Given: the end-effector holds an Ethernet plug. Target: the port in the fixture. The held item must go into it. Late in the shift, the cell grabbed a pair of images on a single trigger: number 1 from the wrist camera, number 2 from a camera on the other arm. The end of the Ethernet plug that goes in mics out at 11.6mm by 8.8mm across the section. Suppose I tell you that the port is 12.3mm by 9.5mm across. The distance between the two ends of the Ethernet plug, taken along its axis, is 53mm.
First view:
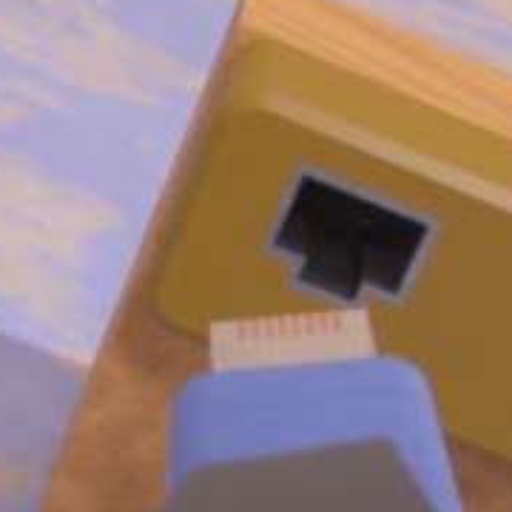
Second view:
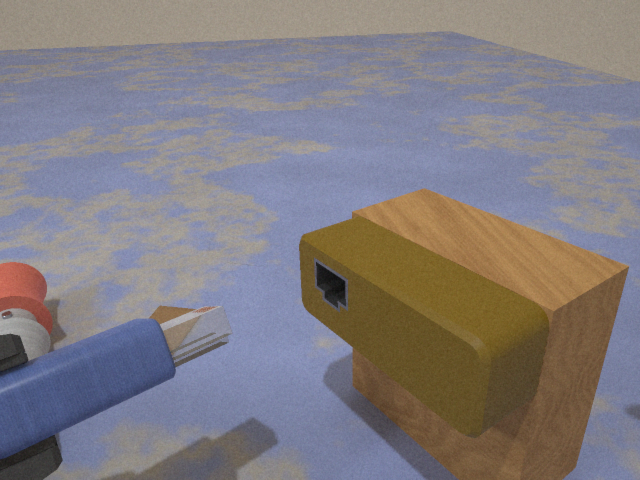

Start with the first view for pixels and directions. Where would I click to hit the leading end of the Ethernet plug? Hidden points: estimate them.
(291, 354)
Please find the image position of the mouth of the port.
(350, 235)
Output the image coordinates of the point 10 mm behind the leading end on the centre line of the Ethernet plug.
(298, 414)
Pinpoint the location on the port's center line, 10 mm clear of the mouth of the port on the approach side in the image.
(351, 275)
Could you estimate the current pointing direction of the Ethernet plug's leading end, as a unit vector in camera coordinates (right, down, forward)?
[-0.04, -0.47, 0.88]
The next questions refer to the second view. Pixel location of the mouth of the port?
(330, 283)
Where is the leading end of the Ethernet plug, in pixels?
(217, 319)
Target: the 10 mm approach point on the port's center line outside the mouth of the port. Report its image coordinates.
(297, 296)
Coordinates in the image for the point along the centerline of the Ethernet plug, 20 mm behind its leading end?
(134, 355)
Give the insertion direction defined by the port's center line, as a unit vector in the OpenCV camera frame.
[0.81, -0.28, 0.51]
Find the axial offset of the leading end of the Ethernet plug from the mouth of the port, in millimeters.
29.0
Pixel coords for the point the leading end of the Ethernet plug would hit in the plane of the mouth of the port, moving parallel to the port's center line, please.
(320, 279)
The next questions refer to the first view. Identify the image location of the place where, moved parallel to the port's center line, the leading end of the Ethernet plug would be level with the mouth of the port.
(299, 224)
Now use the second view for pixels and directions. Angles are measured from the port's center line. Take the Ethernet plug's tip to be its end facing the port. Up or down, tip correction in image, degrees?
Down 2°
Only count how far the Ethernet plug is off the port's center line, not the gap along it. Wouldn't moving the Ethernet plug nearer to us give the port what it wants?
Yes
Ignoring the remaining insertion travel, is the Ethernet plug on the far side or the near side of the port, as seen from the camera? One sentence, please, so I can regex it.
It is on the far side.
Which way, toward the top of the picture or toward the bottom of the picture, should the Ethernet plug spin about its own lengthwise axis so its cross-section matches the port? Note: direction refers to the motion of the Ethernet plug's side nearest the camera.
Down
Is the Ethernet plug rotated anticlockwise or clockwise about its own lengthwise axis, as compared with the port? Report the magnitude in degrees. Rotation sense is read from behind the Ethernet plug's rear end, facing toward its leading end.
27° anticlockwise
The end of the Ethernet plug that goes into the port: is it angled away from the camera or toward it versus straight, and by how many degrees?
Away from the camera, 4°
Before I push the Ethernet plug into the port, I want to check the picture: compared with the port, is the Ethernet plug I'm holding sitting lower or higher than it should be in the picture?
higher
